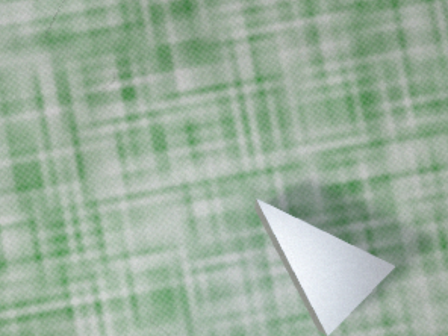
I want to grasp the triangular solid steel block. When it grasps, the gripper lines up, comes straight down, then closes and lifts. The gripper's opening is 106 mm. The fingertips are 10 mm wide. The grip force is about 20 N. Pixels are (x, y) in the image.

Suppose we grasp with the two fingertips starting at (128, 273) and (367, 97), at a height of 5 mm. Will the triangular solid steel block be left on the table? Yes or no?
Yes
